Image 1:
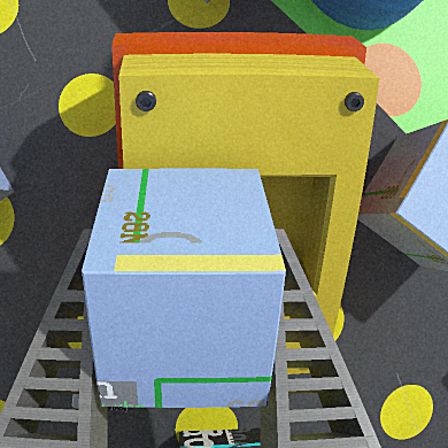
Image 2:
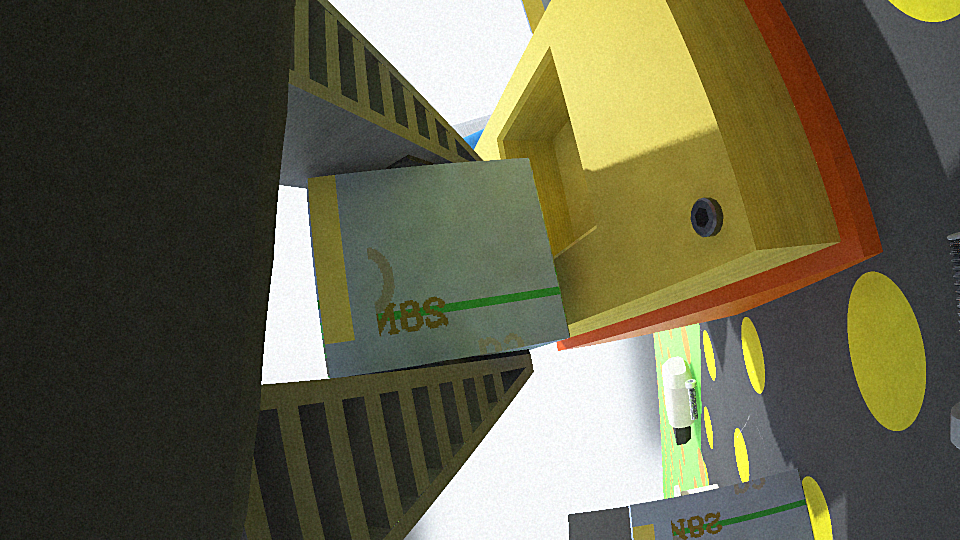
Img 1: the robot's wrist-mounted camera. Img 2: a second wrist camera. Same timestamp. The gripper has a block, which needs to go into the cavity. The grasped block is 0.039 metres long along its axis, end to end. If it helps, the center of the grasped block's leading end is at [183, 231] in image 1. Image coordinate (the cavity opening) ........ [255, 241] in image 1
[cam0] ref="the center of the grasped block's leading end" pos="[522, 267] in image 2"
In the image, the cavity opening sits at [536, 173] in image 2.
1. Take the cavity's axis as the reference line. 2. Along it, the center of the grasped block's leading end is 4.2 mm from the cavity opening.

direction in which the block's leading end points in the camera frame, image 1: [0.00, -0.50, 0.87]
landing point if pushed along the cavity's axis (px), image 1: [183, 222]
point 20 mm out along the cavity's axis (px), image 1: [268, 293]
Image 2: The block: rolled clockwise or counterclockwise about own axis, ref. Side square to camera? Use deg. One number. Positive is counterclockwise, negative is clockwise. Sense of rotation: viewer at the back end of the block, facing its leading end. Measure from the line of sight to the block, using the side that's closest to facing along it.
12
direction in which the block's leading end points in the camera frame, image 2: [0.96, -0.13, 0.25]
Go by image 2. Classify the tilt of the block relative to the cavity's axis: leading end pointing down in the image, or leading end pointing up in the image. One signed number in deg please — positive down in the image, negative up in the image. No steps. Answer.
-3
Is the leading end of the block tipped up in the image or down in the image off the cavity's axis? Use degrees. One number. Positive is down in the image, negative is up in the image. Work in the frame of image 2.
-3
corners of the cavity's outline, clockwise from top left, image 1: [186, 180], [331, 178], [313, 292], [185, 297]
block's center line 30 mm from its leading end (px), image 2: [370, 288]
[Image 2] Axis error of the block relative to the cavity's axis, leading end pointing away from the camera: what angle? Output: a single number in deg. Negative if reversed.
-1
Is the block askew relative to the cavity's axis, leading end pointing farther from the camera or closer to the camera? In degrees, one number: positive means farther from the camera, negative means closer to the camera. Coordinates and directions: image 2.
-1
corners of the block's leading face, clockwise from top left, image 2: [529, 157], [571, 337], [515, 354], [488, 219]
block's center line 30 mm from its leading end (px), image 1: [183, 315]
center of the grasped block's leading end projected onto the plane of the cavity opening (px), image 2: [541, 265]
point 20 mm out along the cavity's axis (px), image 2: [438, 176]
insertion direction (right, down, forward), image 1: [-0.04, -0.52, 0.85]
